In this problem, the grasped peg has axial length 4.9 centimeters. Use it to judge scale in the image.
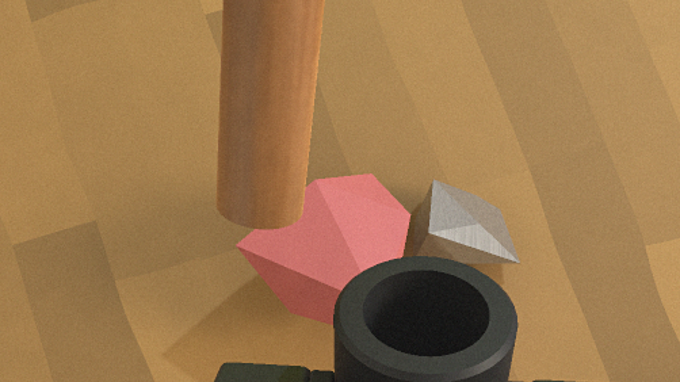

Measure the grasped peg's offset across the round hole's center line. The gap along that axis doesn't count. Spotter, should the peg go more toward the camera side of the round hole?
Yes
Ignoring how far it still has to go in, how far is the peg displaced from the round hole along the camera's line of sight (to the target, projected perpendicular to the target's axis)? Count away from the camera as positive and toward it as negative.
+10.6 mm
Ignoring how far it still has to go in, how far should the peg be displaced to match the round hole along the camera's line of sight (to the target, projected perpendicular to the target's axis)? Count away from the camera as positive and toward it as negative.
-10.6 mm
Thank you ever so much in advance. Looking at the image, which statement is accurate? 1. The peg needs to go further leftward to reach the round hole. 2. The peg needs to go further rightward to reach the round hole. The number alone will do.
2
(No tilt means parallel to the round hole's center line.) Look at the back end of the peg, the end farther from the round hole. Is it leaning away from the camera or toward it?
Away
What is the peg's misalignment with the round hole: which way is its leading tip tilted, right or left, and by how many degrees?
Left, 7 degrees
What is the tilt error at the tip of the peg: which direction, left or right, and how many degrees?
Left, 7°
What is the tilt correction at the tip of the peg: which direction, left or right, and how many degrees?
Right, 7°
